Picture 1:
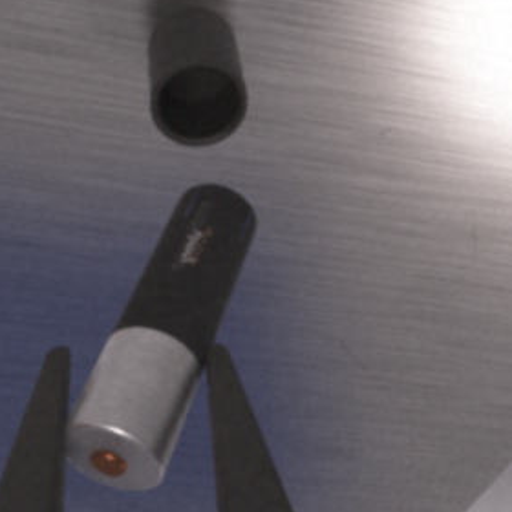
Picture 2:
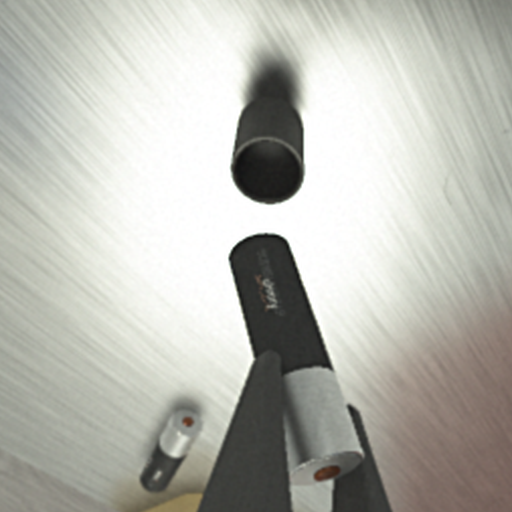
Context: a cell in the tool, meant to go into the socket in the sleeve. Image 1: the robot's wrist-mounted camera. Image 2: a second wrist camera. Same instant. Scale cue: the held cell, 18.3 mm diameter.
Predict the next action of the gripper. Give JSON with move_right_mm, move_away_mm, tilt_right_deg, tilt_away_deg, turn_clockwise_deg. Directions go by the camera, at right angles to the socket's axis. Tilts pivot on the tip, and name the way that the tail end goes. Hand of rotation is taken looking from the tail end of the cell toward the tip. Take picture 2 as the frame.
{"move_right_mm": 0.7, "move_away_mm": 0.5, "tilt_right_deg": -17, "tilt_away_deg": -12, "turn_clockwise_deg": 0}
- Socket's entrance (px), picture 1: (199, 106)
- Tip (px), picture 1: (216, 216)
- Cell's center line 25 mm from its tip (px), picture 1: (182, 294)
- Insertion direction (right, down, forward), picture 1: [-0.05, -0.72, 0.69]
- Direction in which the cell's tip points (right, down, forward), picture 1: [0.30, -0.70, 0.65]
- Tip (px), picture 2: (259, 253)
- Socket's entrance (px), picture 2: (267, 173)
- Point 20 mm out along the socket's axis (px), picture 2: (265, 205)
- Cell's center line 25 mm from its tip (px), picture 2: (282, 326)
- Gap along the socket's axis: 4.5 cm
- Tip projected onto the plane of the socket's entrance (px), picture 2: (265, 171)
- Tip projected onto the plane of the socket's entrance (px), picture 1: (202, 106)
